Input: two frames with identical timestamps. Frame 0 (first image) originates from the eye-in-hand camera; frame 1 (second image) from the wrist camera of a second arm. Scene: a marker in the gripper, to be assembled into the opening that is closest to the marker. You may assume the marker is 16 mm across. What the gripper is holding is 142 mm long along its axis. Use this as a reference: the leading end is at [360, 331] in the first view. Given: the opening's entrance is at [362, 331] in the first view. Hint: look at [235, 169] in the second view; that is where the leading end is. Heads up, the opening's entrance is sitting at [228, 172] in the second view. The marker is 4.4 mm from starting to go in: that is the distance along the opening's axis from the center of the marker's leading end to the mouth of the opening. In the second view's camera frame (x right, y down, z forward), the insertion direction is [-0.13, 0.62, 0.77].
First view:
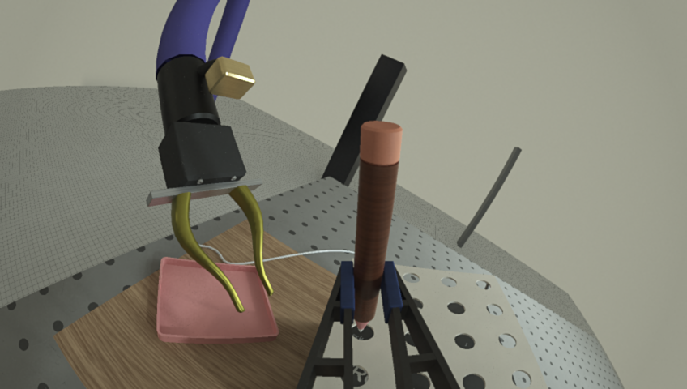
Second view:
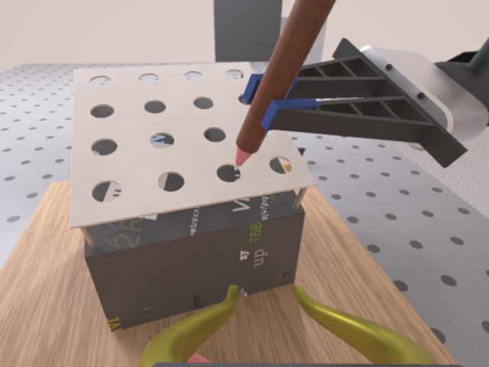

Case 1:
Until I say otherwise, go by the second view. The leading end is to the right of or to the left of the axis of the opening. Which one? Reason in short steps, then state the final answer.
Leading end at [235, 169], opening at [228, 172]
Gap along the axis ≈ 4.4 mm
Pushed straight in, it lands at [234, 173]
Its miss has a component of 6.1 px right
Scale that way ≈ 1.42 px/mm
Offset = 6.1 / 1.42 = 4.3 mm
So: right

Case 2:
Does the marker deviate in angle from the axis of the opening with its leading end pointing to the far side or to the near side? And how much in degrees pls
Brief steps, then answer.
Leading end at [235, 169]
50 mm back along its center line: [262, 113]
If it were straight, that would be at [245, 111]
The difference has a component of 2.3 px to the far side
At about 1.08 px/mm, that's 2.3 / 1.08 = 2.1 mm
Its back end leans asin(2.1 / 50) = 2° that way, so its leading end points to the near side
So: 2° to the near side
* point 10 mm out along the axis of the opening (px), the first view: [364, 322]
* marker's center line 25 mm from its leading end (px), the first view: [363, 312]
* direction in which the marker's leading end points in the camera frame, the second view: [-0.32, 0.61, 0.72]
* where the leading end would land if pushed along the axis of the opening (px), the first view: [359, 334]

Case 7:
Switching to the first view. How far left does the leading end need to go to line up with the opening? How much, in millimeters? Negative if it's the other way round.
-1.6

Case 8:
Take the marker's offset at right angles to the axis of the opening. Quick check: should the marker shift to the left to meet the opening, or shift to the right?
It should shift to the right.
